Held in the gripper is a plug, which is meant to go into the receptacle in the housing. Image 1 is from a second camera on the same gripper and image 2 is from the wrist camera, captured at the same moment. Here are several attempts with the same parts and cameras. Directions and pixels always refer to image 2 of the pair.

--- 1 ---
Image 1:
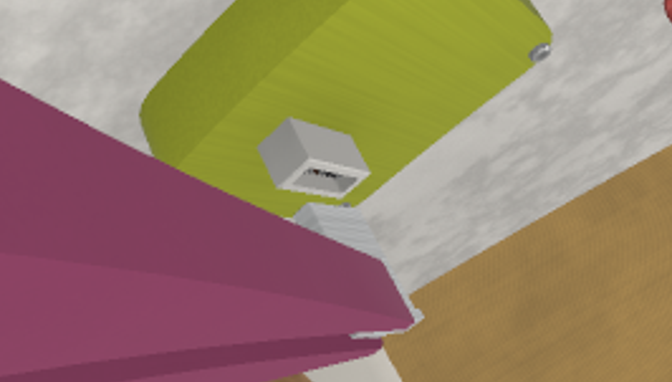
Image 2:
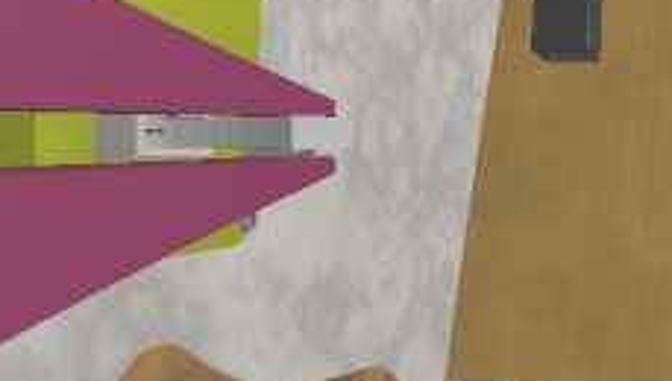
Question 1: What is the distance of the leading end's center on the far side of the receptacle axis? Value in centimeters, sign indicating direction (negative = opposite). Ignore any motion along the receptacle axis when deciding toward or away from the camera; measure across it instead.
-0.52

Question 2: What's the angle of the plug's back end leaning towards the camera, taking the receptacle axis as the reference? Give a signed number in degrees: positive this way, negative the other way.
0

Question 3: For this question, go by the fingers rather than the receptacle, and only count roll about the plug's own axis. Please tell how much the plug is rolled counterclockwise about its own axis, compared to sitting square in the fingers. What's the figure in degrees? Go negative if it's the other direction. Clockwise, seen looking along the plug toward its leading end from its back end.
0

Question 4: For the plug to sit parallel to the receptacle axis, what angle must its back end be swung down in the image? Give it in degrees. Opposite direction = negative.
0

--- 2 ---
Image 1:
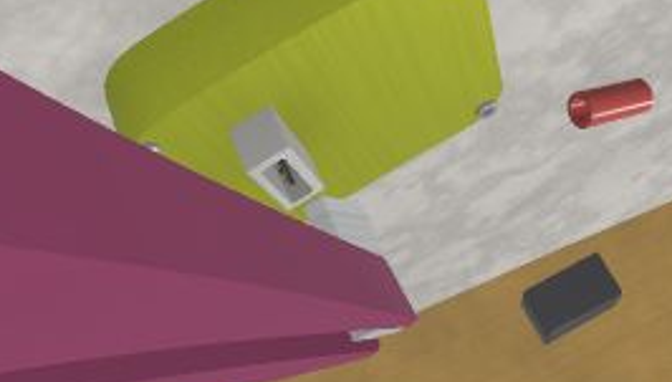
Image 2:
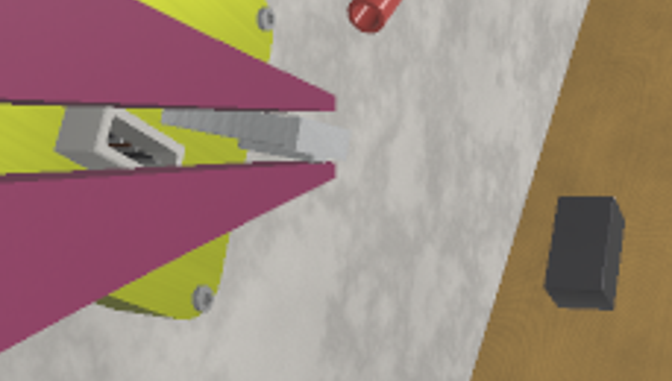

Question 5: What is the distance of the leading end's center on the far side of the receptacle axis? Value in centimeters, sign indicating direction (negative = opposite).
0.21

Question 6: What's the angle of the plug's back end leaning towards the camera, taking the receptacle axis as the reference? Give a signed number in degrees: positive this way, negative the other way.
-6

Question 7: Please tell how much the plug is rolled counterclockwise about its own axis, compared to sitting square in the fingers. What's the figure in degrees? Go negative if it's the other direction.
-6

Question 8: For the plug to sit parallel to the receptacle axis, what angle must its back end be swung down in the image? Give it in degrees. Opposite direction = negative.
-9

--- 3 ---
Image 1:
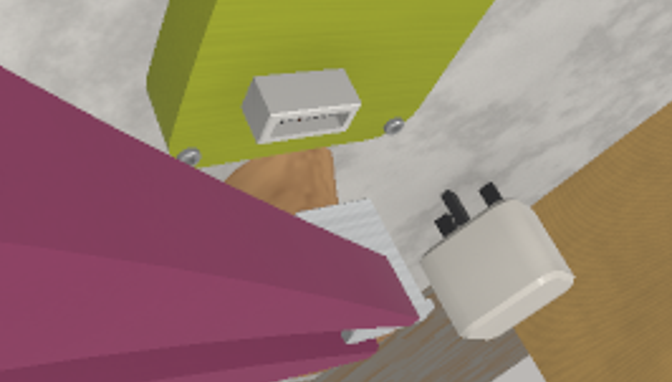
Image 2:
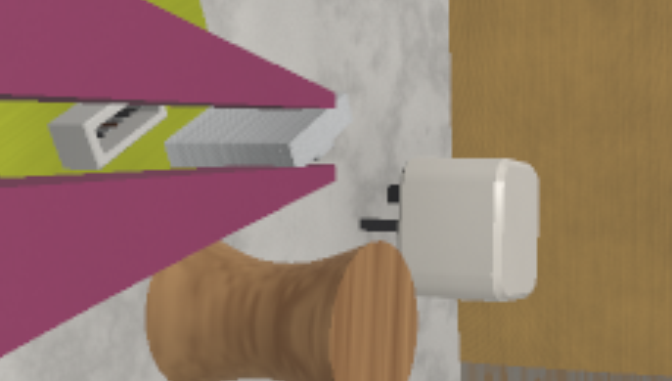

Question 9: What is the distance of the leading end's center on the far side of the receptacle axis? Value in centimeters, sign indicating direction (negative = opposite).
-0.51

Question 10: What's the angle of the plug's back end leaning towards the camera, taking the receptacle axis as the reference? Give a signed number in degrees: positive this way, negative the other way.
0

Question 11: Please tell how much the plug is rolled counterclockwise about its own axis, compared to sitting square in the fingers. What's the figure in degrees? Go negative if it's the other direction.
26

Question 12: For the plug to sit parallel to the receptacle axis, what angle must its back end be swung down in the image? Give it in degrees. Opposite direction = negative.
0

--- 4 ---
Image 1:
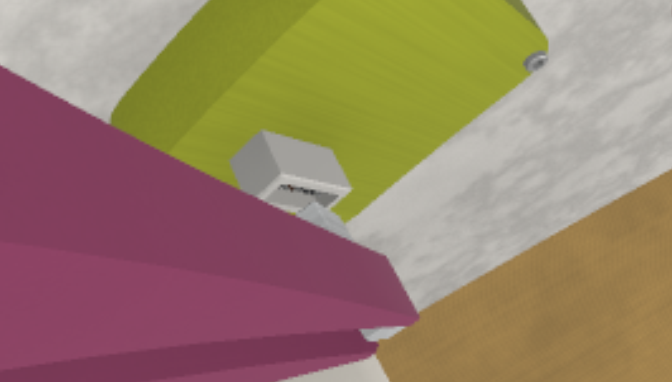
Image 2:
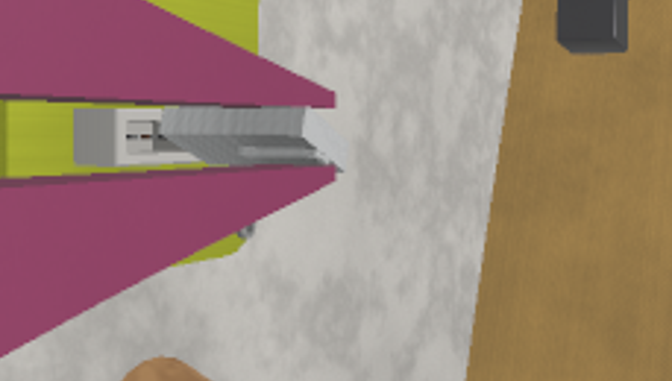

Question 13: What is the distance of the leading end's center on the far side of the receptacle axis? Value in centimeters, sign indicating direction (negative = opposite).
0.21

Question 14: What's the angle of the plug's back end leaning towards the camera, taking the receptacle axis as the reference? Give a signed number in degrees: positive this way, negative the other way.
-9

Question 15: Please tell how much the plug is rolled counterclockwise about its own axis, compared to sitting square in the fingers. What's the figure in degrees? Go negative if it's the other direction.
-19

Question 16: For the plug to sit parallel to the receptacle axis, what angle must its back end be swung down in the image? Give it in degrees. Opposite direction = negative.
-1

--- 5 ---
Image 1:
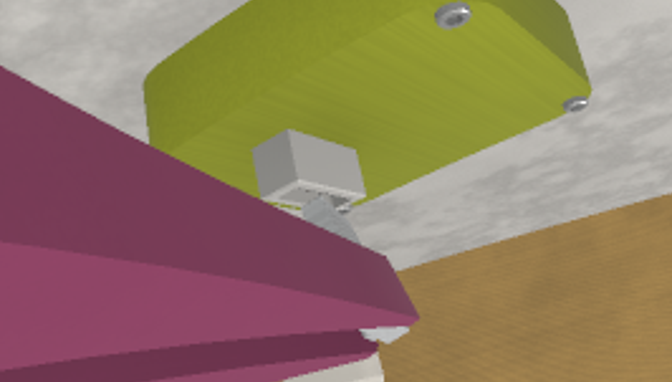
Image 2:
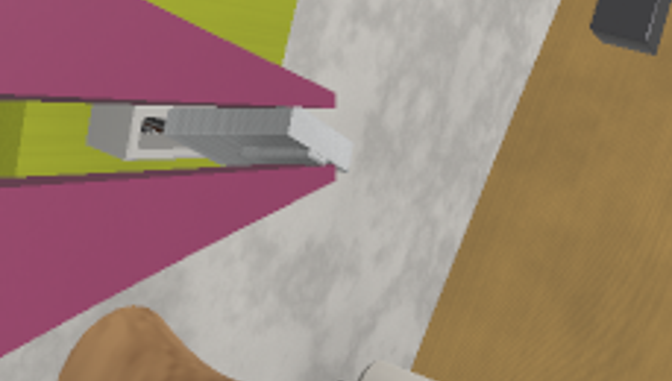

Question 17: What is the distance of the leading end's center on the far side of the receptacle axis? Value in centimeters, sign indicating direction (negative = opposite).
0.20

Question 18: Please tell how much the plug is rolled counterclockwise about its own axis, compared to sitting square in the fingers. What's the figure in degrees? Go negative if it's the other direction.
-19

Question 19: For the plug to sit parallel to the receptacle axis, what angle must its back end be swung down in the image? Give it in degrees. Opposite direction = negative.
15
